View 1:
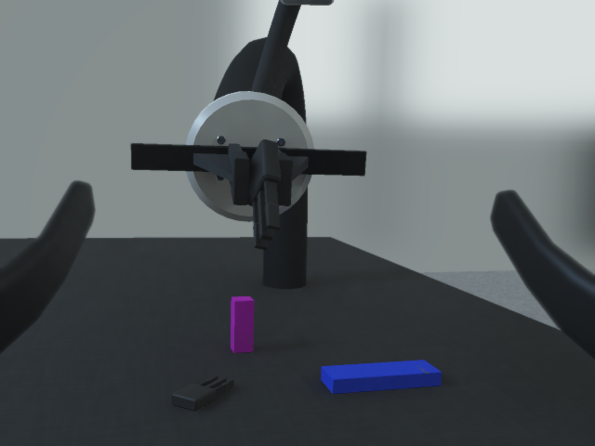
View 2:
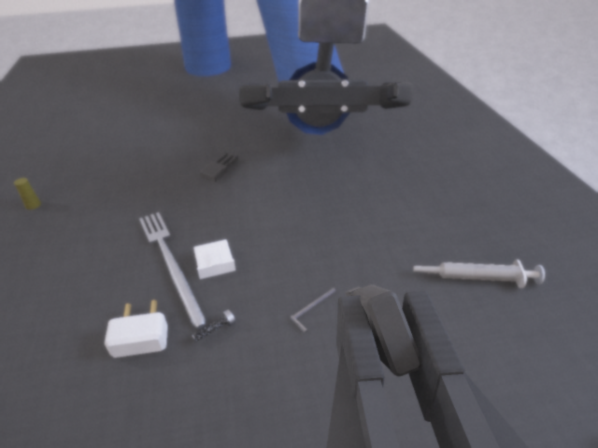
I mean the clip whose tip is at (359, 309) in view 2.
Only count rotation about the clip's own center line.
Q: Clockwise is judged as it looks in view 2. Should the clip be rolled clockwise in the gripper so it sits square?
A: yes
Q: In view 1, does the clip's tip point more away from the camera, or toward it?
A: toward
